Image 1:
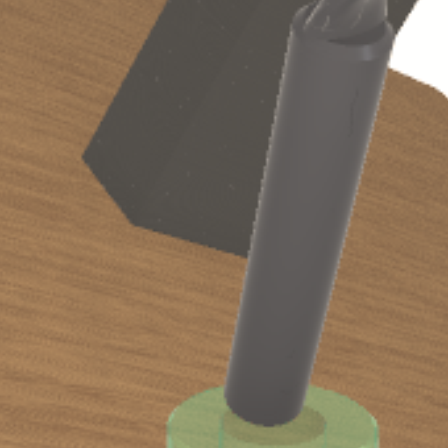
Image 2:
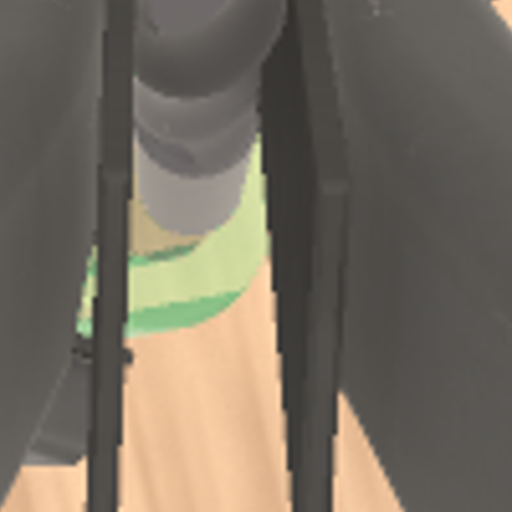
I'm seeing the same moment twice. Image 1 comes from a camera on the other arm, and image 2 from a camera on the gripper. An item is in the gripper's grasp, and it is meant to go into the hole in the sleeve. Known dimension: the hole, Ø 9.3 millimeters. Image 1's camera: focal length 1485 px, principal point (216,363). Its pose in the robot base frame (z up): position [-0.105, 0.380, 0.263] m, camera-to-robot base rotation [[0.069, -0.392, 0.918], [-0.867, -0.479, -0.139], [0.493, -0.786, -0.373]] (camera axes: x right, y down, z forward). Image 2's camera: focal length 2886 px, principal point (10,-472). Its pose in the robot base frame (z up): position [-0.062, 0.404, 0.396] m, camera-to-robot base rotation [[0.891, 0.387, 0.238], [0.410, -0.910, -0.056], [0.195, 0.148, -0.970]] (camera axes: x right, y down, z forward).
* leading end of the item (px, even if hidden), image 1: (263,400)
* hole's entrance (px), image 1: (272,422)
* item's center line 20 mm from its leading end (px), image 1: (299,231)
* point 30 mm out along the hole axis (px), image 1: (283,77)
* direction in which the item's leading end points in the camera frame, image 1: [-0.12, 0.68, 0.73]
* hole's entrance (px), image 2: (158,191)
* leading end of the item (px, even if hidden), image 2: (190,183)
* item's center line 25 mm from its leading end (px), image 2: (193,140)
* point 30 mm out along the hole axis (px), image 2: (368,135)
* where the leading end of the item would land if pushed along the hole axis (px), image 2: (182,185)
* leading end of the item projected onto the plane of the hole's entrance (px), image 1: (262,413)
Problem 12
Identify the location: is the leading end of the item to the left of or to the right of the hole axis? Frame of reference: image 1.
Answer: left
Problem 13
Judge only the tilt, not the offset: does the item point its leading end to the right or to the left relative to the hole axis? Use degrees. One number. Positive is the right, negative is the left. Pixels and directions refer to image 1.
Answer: -7
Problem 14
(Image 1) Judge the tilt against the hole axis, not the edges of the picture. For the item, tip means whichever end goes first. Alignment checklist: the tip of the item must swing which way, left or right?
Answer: right
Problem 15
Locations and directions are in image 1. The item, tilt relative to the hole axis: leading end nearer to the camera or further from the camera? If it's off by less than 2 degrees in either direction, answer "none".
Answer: further
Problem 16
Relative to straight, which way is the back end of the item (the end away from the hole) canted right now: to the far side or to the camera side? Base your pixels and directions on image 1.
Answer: Camera side
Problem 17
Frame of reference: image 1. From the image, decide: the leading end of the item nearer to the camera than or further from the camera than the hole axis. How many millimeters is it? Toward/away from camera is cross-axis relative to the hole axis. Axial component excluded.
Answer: 2 mm further
